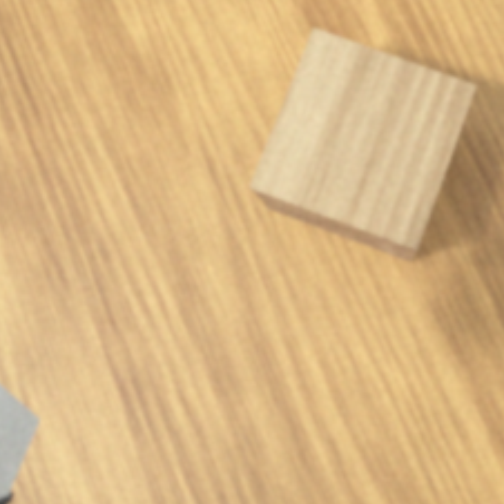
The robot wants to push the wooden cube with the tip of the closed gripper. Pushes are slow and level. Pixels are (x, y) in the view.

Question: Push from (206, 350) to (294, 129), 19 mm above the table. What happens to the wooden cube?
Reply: It slides, and turns clockwise by about 50° (seen from above).

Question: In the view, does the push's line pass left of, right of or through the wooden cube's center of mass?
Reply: Left of it

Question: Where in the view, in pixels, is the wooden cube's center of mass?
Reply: (365, 152)

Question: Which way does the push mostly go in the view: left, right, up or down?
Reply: up
